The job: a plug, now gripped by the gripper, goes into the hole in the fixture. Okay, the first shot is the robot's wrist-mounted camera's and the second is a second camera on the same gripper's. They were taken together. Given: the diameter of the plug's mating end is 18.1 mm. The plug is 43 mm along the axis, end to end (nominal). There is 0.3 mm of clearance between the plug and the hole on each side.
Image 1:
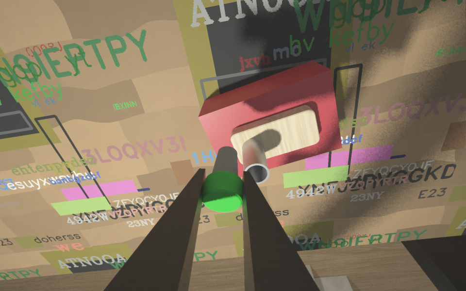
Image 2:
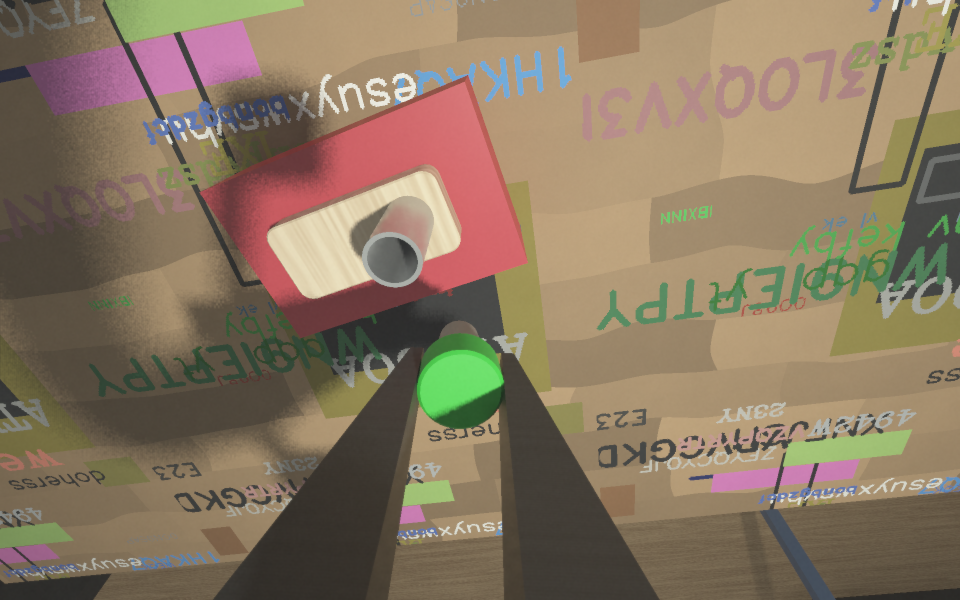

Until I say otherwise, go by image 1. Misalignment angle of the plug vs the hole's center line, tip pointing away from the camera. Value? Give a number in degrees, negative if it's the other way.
-14

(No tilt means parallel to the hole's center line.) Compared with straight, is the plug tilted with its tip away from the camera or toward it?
It's tilted with its tip toward the camera.

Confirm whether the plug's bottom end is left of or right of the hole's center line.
left

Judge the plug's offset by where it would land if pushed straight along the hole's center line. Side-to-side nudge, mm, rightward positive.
22.3 mm

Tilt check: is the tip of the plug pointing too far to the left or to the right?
right

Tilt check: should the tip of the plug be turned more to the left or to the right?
left

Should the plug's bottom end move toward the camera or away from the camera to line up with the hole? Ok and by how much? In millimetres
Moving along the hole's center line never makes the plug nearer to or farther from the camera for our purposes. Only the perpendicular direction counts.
away, 29.6 mm

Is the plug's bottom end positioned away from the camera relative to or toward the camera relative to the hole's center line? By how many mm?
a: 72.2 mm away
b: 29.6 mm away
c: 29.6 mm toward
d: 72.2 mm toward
c
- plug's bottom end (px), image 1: x=227, y=153
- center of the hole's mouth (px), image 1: x=256, y=174
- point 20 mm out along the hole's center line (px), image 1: x=258, y=189
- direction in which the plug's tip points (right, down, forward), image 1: [0.07, -0.69, 0.72]
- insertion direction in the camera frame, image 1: [0.00, -0.50, 0.87]
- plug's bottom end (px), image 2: x=459, y=339
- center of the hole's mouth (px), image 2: x=392, y=260
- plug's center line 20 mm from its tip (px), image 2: x=459, y=360
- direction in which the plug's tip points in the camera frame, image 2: [-0.06, -0.27, 0.96]
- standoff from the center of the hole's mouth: 10.5 mm
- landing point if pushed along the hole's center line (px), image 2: x=460, y=324
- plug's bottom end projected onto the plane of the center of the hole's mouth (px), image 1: x=227, y=146
